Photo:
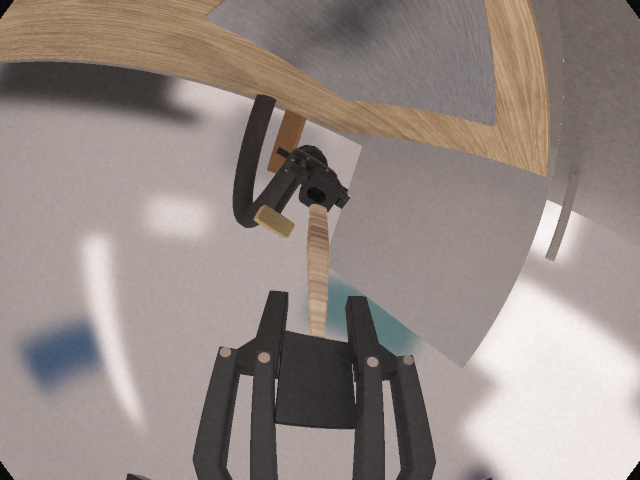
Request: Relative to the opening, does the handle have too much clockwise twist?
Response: No.

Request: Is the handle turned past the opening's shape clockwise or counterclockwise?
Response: counterclockwise

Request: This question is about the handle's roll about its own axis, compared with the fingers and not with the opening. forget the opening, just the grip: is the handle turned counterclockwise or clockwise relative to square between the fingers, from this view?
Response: clockwise

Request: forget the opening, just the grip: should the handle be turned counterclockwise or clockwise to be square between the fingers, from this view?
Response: counterclockwise

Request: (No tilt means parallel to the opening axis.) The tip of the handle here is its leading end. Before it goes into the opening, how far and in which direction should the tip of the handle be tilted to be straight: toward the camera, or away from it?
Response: 8° away from the camera

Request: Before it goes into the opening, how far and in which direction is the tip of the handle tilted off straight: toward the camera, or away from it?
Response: 8° toward the camera

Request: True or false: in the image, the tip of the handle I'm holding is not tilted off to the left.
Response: True

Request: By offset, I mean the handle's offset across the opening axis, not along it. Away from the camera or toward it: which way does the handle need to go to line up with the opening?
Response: away
